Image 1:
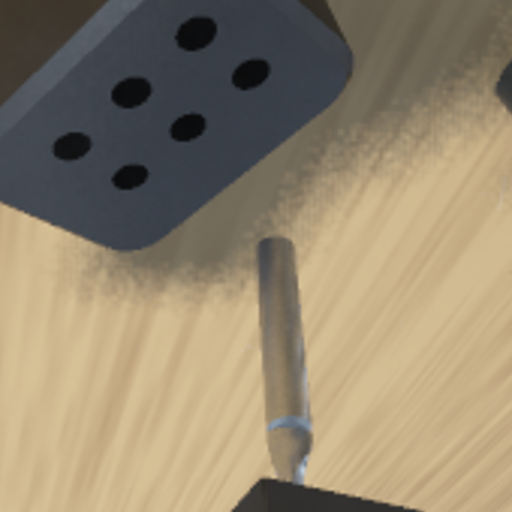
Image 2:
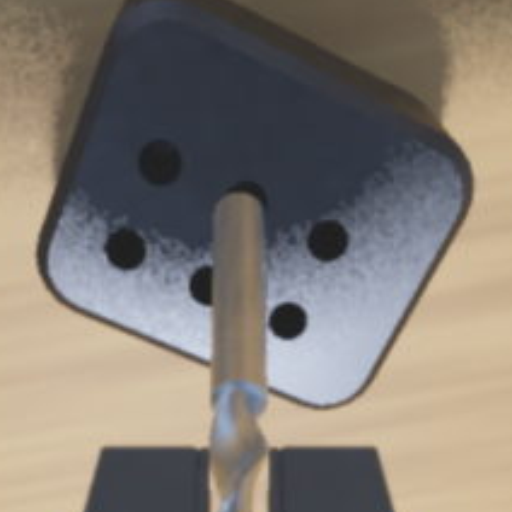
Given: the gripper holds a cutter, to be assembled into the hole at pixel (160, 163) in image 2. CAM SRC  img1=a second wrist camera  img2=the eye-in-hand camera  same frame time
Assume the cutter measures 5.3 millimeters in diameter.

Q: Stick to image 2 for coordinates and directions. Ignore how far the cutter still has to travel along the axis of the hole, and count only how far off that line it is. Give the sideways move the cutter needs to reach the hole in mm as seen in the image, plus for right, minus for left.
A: -9 mm
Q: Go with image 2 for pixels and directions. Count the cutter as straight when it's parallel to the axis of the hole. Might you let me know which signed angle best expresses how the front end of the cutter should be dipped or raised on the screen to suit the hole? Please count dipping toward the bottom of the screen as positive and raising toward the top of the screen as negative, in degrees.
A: +17.7°
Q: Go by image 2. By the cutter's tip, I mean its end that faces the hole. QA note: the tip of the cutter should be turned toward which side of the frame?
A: Left
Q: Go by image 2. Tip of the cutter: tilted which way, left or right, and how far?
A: 1.8° to the right
